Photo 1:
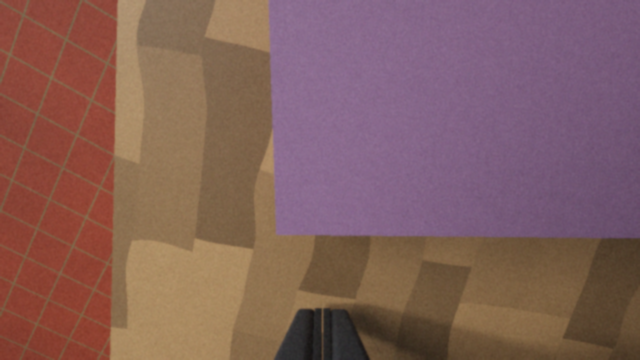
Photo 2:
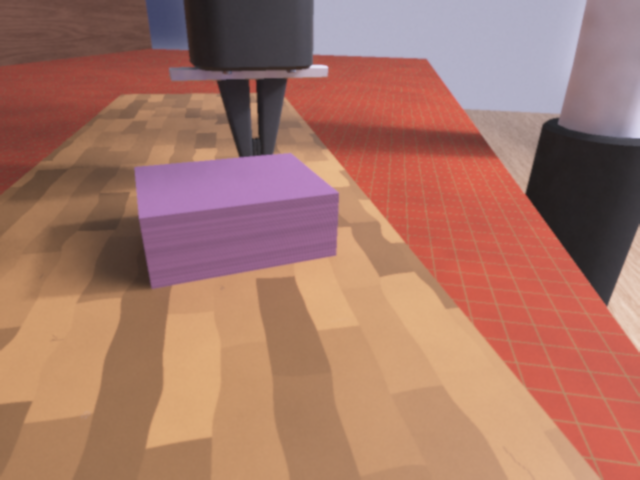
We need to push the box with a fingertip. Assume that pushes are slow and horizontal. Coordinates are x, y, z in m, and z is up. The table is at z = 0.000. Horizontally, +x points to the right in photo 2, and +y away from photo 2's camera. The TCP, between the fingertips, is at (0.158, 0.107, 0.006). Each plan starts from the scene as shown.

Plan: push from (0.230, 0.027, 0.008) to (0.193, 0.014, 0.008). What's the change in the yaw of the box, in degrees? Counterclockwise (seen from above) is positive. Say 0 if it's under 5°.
-17

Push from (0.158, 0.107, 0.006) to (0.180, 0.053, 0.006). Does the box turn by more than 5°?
Yes

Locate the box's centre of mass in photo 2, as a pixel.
(232, 210)
